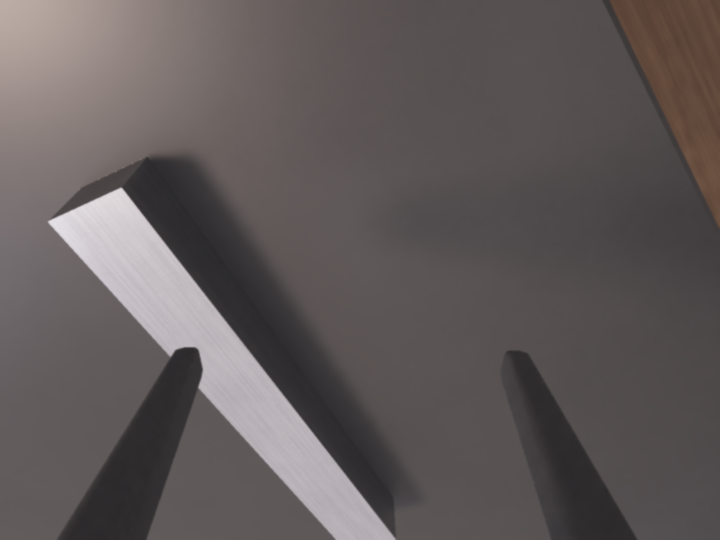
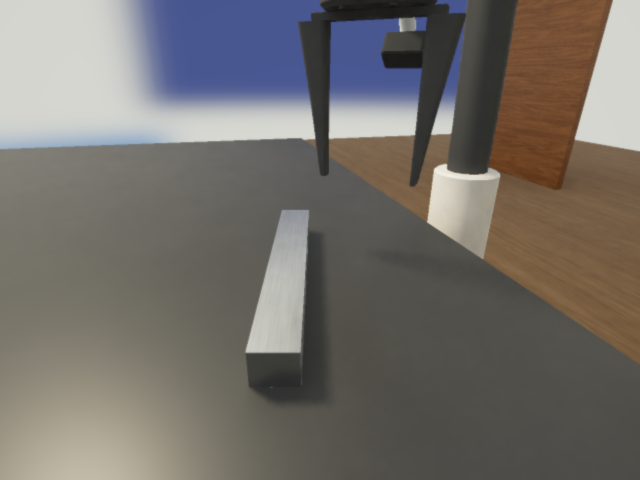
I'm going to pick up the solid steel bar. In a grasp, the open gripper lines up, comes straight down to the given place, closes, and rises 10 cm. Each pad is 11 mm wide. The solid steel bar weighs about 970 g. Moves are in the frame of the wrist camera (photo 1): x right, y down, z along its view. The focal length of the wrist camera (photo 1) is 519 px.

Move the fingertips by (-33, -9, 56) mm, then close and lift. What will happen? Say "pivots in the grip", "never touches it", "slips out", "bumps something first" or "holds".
bumps something first

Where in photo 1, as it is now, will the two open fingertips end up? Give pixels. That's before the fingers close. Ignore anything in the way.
(154, 306) and (363, 309)
